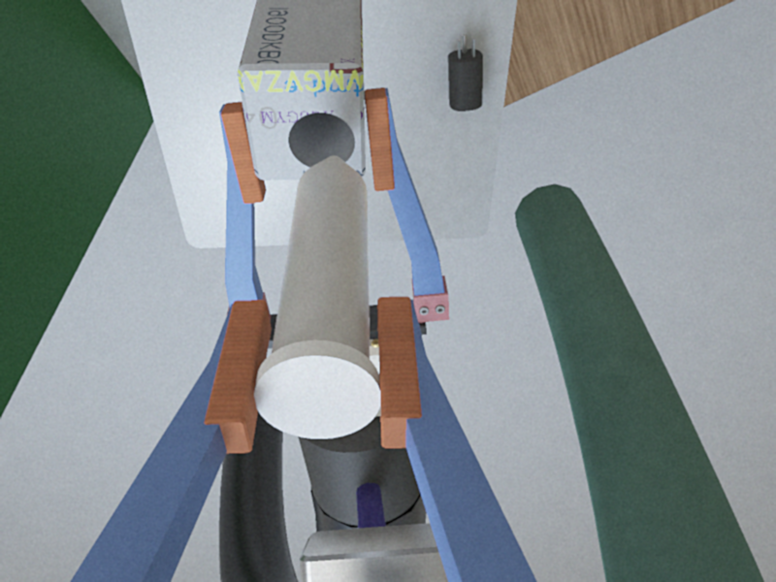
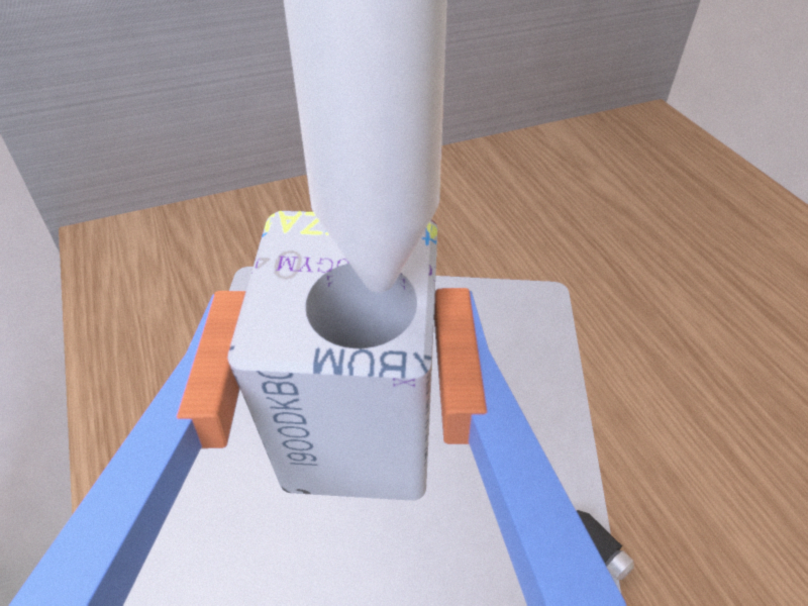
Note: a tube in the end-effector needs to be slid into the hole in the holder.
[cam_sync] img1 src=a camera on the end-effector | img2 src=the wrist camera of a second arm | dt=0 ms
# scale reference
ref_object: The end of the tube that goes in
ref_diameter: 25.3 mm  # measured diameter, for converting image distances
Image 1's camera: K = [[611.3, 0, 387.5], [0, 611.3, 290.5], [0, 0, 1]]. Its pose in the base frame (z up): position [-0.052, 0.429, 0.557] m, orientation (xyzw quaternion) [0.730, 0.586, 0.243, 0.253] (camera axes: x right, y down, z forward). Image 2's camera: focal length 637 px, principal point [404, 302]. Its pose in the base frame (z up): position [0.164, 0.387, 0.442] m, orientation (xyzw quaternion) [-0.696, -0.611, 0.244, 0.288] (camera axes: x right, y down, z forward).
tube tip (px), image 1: [334, 162]
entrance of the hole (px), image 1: [321, 142]
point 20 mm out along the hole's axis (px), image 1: [319, 172]
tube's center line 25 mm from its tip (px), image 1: [331, 196]
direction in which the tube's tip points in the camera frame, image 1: [-0.03, -0.64, 0.77]
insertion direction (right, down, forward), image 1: [-0.04, -0.73, 0.68]
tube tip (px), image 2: [379, 282]
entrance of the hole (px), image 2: [361, 302]
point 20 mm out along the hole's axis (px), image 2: [355, 244]
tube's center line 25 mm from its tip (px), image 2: [374, 187]
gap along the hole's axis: 0.0106 m
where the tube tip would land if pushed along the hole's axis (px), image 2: [381, 311]
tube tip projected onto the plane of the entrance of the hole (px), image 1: [334, 147]

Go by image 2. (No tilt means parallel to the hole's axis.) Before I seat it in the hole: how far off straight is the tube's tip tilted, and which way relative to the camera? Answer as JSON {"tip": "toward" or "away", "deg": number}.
{"tip": "toward", "deg": 7}

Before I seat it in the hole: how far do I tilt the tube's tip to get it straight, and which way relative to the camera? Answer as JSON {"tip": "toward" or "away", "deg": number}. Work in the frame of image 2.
{"tip": "away", "deg": 7}

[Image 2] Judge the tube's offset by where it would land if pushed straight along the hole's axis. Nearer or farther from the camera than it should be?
nearer

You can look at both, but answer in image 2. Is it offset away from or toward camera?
Toward

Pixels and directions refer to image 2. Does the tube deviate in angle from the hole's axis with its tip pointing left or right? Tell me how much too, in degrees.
1 degree left

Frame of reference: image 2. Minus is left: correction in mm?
-4.5 mm
